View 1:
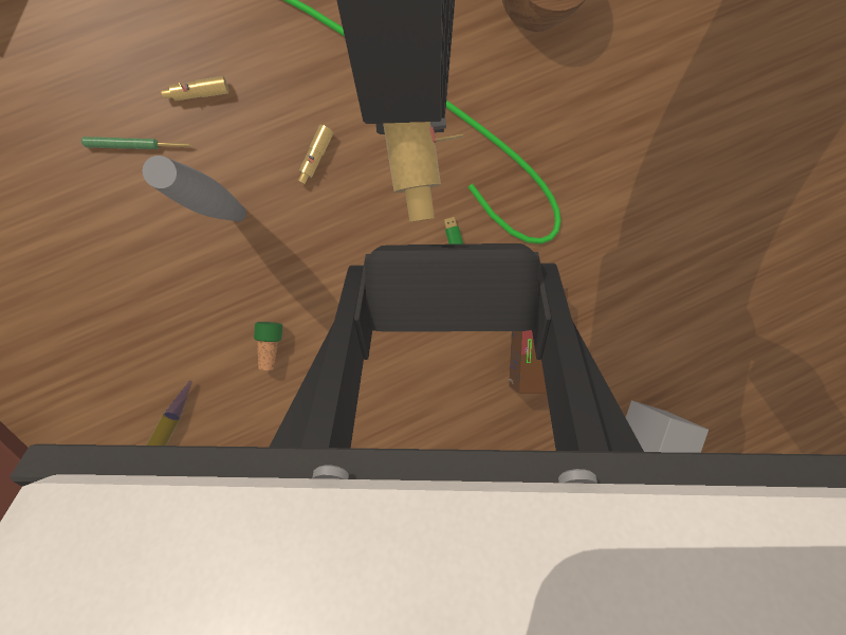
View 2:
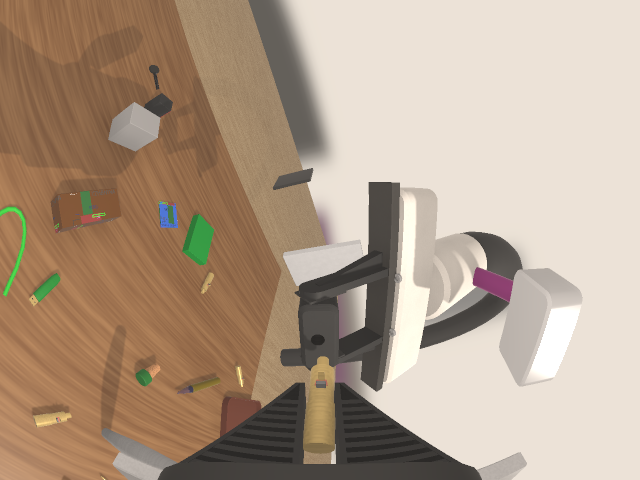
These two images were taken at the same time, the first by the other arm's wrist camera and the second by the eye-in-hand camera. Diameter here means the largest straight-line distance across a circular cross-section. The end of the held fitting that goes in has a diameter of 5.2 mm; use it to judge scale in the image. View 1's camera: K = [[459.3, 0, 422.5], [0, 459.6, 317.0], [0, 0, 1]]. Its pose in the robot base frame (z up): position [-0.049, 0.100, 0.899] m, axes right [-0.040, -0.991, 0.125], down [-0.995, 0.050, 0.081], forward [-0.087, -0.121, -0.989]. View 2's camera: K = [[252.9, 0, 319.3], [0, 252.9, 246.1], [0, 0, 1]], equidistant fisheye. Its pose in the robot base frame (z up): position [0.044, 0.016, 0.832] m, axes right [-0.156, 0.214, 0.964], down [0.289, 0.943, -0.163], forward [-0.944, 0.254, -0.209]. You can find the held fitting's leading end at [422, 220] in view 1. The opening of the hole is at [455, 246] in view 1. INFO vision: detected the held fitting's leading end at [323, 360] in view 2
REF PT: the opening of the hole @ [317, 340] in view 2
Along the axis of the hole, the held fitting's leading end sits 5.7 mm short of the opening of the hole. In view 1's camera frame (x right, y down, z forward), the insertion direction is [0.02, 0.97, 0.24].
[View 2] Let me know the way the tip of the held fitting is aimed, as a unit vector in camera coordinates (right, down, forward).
[0.05, -0.39, 0.92]

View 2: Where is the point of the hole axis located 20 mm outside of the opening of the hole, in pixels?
[317, 371]

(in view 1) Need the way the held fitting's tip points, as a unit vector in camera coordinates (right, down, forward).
[0.15, 0.97, 0.19]

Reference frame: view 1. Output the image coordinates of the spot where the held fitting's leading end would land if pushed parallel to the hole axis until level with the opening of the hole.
[422, 247]

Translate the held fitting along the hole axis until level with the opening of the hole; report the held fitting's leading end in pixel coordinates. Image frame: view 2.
[323, 351]

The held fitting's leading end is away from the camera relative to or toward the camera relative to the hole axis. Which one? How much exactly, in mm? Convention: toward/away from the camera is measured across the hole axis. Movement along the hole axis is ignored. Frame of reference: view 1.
2.0 mm toward

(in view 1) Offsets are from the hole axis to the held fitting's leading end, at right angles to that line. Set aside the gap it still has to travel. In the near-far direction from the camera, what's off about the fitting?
It's too near the camera.

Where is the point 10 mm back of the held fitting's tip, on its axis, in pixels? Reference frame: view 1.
[414, 169]

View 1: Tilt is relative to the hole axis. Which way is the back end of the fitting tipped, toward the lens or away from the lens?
Away from the lens

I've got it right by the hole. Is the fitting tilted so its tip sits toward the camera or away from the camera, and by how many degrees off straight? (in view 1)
Tip toward the camera, 3°

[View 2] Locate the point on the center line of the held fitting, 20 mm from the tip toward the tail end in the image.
[321, 398]

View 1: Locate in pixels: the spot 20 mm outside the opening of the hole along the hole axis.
[455, 146]

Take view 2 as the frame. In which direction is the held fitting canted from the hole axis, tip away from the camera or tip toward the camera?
toward

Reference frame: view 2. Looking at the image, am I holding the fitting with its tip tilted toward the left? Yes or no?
No

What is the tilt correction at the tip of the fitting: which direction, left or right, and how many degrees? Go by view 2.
Left, 3°
